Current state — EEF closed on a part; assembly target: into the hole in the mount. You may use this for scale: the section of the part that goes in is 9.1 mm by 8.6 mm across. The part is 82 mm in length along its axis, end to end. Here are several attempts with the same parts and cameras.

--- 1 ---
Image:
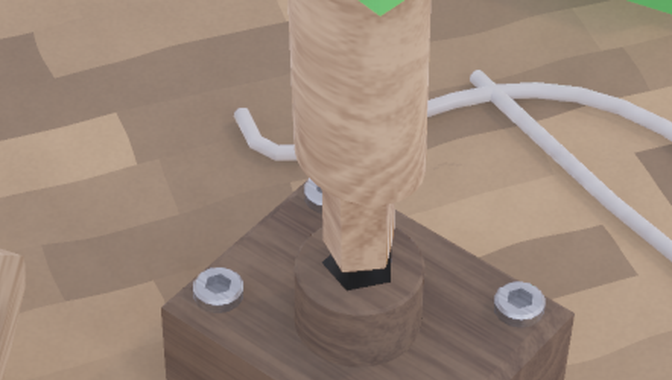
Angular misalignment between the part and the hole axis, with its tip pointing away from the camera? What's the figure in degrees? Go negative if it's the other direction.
+3
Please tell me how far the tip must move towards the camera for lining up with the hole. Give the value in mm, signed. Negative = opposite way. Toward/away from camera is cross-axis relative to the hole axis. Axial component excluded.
+0.1
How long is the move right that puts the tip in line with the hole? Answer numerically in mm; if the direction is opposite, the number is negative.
0.0
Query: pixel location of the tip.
(360,248)
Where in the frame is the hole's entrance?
(359,264)
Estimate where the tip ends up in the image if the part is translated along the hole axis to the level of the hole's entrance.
(359,263)
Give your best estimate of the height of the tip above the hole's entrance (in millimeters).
2.9 mm

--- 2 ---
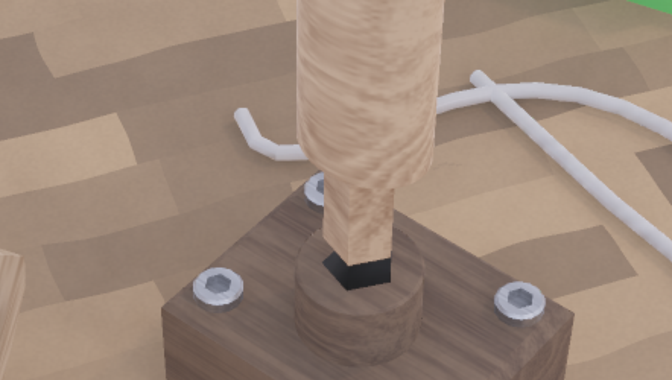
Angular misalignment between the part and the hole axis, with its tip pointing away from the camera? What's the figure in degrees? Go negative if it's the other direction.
0
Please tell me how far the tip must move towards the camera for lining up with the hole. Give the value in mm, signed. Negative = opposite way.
0.0
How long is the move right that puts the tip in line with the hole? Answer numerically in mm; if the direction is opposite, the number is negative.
0.0
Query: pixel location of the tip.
(360,241)
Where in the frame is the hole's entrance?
(359,264)
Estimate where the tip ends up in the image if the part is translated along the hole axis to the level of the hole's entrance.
(359,264)
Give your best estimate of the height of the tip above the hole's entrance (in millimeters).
4.4 mm

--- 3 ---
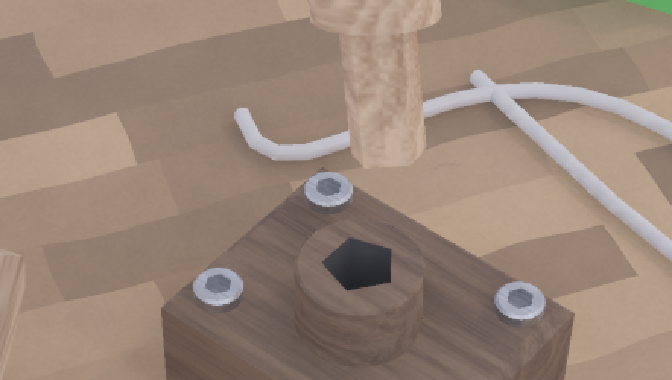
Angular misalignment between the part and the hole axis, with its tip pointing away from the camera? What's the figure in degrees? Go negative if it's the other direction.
-25
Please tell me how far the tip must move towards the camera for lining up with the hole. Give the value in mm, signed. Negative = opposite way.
-2.1
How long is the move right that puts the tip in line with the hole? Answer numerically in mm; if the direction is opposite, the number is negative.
-3.0
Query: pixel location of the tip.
(388,156)
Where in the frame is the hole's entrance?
(359,264)
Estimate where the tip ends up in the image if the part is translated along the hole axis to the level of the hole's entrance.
(382,277)
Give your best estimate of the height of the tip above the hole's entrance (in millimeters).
21.5 mm

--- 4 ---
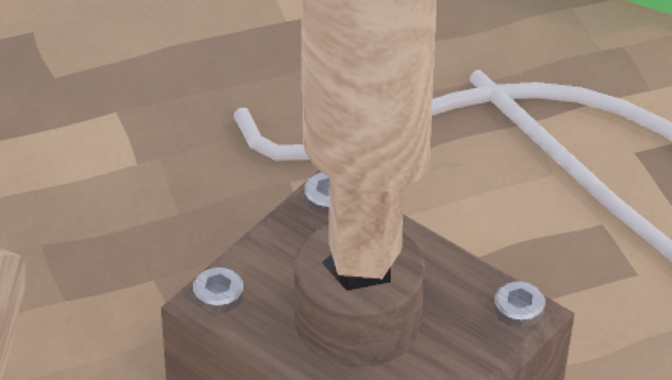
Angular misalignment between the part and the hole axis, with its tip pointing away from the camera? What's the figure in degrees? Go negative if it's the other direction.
-7
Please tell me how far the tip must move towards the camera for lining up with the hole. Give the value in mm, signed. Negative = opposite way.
-5.3
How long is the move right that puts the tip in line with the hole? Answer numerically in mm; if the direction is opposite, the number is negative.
-0.5
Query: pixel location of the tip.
(363,257)
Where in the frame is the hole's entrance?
(359,264)
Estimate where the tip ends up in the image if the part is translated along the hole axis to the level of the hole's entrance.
(362,295)
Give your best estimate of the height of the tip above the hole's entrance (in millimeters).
7.1 mm
